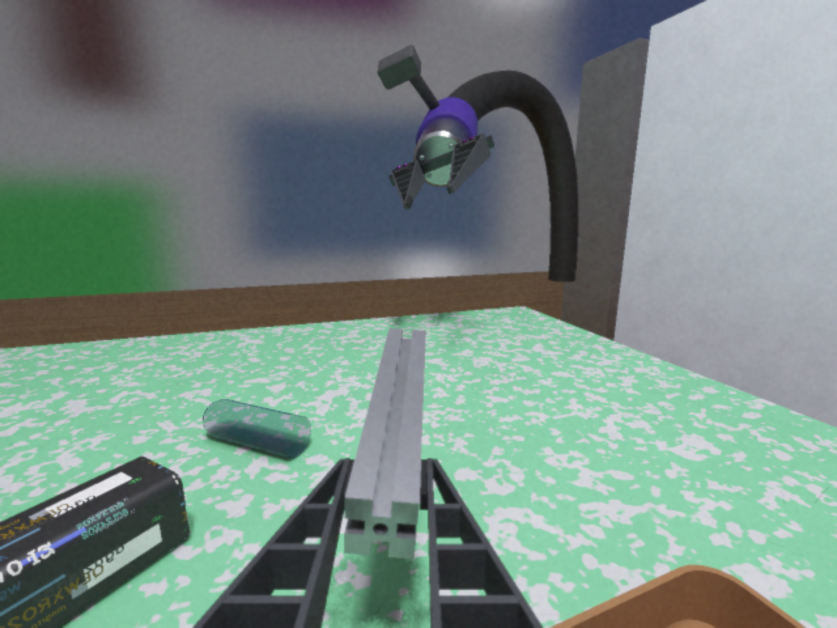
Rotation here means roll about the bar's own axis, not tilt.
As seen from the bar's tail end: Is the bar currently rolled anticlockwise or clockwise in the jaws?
Clockwise
